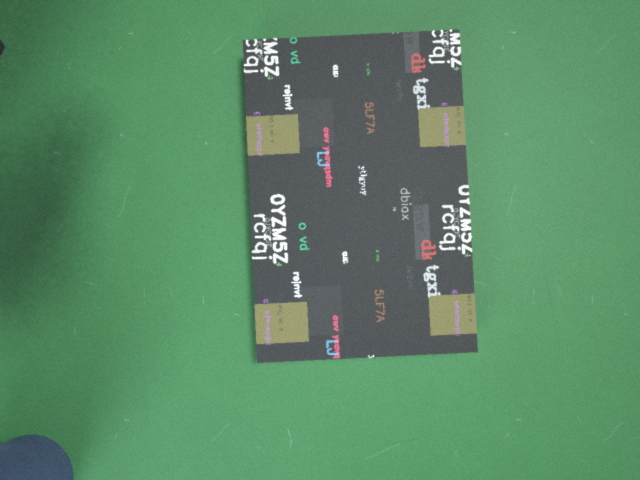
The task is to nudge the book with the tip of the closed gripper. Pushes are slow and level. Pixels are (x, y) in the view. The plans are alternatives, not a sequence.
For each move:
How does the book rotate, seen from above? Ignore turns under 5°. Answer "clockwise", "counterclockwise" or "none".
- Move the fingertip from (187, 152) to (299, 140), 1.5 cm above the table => clockwise
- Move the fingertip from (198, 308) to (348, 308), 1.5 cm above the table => counterclockwise
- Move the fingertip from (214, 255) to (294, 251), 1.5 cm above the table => counterclockwise
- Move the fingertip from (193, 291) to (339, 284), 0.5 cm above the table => counterclockwise
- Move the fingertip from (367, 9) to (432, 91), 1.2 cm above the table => clockwise
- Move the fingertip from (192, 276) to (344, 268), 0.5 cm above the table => counterclockwise
